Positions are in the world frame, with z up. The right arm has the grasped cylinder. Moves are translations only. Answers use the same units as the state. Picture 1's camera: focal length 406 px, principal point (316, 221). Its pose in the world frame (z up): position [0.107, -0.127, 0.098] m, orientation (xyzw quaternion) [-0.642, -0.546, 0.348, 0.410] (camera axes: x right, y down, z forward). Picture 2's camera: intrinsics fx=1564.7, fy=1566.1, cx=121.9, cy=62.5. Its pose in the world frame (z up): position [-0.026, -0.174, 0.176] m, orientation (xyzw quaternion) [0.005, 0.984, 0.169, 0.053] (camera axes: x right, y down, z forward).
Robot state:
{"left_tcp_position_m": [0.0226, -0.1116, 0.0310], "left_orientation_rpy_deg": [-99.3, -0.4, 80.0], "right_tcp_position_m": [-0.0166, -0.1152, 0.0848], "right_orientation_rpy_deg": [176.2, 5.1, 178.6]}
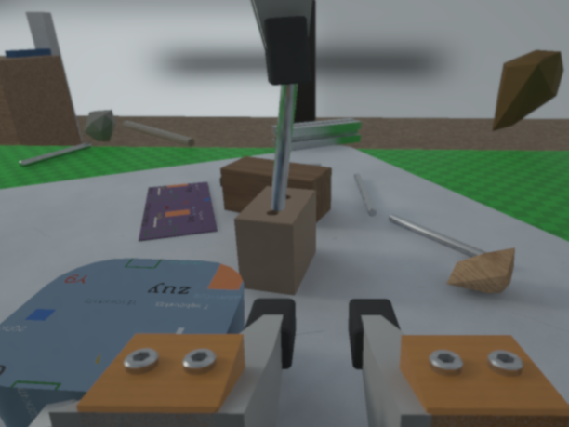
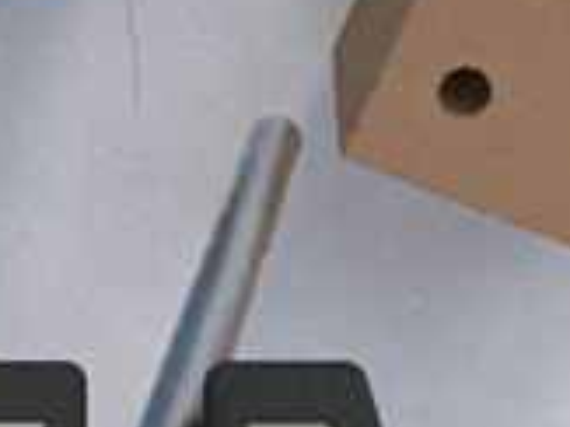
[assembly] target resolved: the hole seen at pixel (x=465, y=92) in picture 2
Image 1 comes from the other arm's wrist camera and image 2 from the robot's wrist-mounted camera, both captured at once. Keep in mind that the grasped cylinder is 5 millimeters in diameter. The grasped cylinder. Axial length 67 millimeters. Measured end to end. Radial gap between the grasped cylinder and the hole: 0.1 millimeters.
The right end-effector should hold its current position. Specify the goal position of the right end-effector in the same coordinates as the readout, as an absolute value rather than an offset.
[-0.0166, -0.1152, 0.0848]
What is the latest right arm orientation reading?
[176.2, 5.1, 178.6]
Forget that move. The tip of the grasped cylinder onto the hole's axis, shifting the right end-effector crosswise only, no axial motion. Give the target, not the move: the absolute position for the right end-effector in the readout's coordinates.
[-0.0346, -0.1162, 0.0848]
